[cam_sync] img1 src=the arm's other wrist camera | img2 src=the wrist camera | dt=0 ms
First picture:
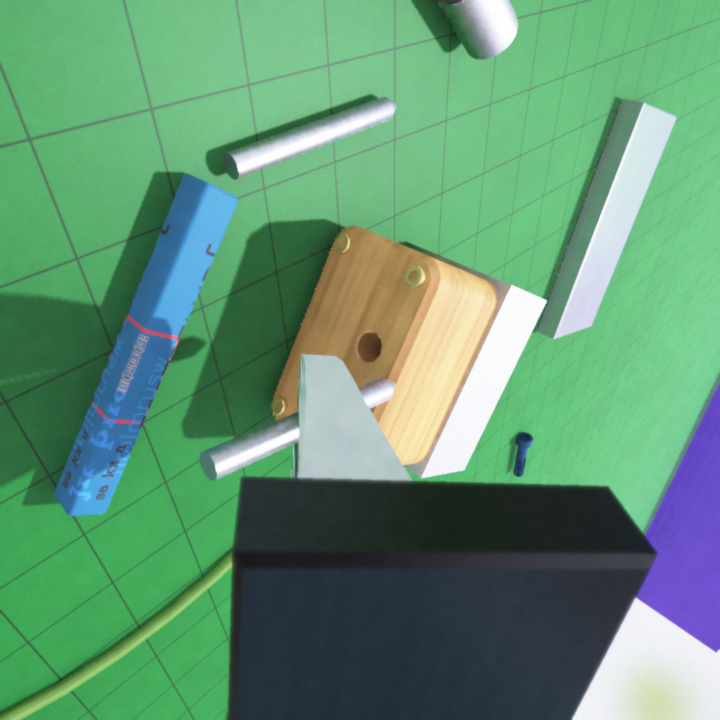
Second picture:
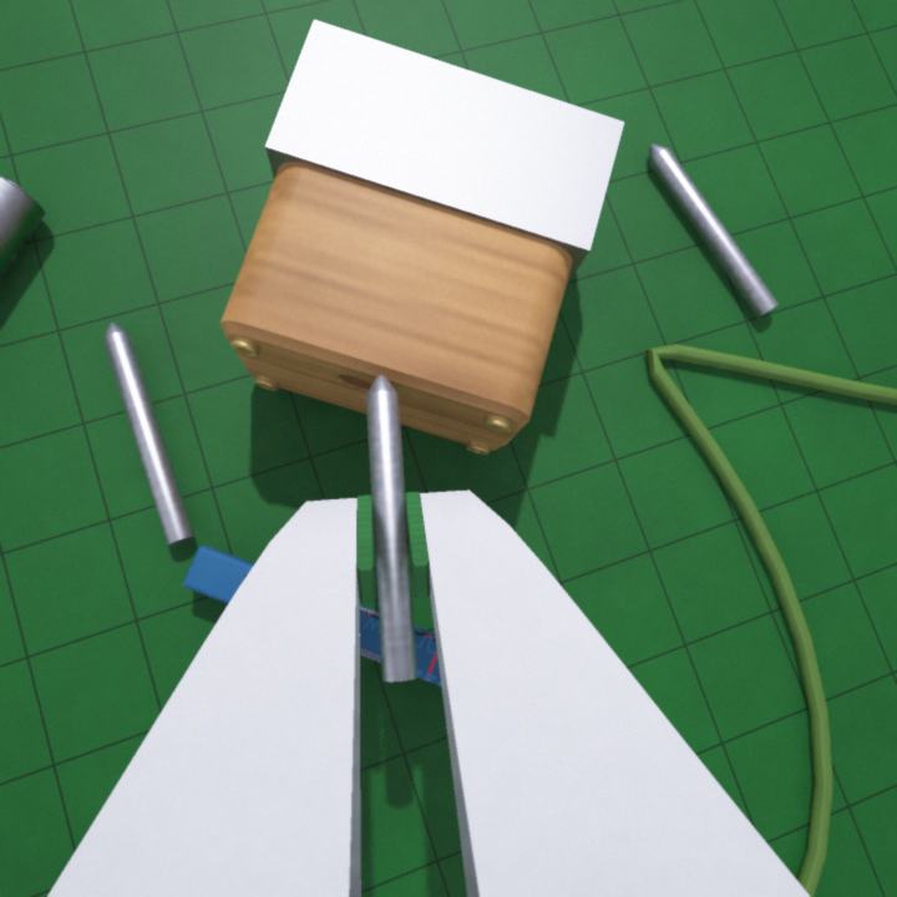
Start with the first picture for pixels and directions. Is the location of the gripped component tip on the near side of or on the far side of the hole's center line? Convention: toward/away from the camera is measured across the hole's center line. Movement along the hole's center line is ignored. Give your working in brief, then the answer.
The first picture: tip at (393, 384), hole at (368, 346)
The second picture: tip at (380, 376), hole at (356, 383)
Let g be the gap along the axis, d the offset away from the first picture's camera, and s the offset downward in the first picture
s ≈ 8.3 mm
In the first picture it looks -7.0 mm out along the axis: 0.6 g + 0.8 d - 0.04 s = -7.0
In the second picture it looks -2.4 mm out along the axis: 0.97 g + 0.22 d - 0.11 s = -2.4
Solving: g = 0.4 mm, d = -8.7 mm
Answer: near side
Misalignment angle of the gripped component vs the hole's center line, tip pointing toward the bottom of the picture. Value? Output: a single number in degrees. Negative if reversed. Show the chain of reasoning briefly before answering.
Tip at (393, 384)
30 mm back along its center line: (293, 428)
If it were straight, that would be at (305, 379)
The difference has a component of 51.6 px toward the bottom of the picture
At about 5.16 px/mm, that's 51.6 / 5.16 = 10.0 mm
Its tail end leans asin(10.0 / 30) = 19° that way, so its tip points toward the top of the picture
Answer: -19
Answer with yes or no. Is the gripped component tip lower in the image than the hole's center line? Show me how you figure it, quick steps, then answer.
Tip at (393, 384), hole at (368, 346)
Gap along the axis ≈ 0.4 mm
Pushed straight in, it lands at (394, 384)
Its miss has a component of 35.0 px toward the bottom of the picture
Scale that way ≈ 4.2 px/mm
Offset = 35.0 / 4.2 = 8.3 mm
Answer: yes
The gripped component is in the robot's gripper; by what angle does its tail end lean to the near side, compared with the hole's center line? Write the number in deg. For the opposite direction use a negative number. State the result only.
-7
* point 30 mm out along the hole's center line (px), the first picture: (279, 333)
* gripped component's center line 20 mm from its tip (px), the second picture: (388, 493)
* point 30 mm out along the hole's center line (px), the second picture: (305, 540)
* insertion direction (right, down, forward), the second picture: [0.28, -0.94, 0.20]
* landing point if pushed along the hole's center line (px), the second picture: (381, 374)
